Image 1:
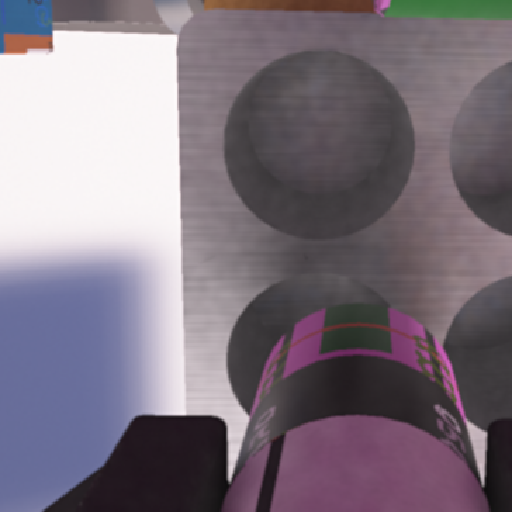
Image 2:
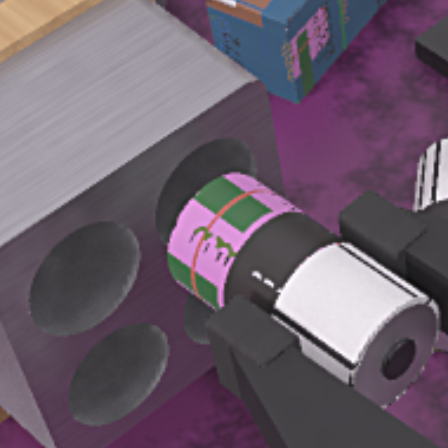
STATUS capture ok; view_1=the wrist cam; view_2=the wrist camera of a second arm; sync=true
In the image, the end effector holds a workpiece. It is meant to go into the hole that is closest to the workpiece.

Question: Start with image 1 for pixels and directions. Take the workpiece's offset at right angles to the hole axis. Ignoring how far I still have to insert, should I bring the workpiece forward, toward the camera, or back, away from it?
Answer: I should bring it forward.
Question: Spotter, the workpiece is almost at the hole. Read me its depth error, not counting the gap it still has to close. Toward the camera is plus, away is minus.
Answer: -1 mm
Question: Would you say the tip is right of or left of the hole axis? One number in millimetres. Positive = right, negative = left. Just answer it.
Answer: +5
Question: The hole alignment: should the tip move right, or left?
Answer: left
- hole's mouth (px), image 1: [318, 360]
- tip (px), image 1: [358, 394]
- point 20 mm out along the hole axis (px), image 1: [317, 431]
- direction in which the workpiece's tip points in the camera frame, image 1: [-0.01, -0.18, 0.98]
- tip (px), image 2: [215, 230]
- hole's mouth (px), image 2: [207, 195]
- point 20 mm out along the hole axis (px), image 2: [271, 247]
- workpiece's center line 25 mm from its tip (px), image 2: [303, 292]
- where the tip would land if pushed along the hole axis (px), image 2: [186, 207]
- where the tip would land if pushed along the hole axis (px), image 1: [355, 365]
